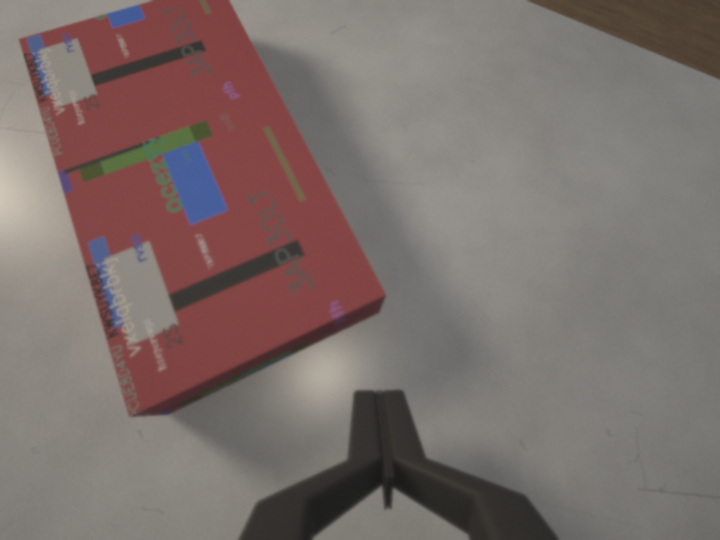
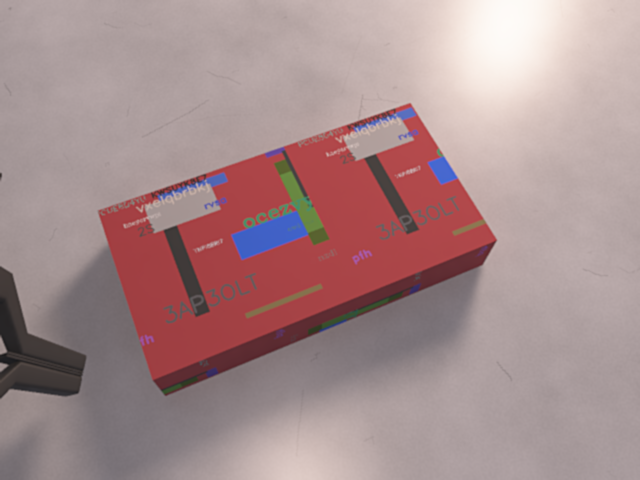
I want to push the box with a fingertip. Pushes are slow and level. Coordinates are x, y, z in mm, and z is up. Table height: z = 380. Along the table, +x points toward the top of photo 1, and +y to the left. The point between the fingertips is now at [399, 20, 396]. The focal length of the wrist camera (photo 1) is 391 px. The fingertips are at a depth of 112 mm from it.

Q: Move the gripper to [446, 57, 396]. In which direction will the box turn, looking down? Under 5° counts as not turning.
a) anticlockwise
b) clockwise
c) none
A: c

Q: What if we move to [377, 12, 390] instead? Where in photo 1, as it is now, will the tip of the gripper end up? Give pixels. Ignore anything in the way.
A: [403, 484]

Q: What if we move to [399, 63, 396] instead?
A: [226, 404]
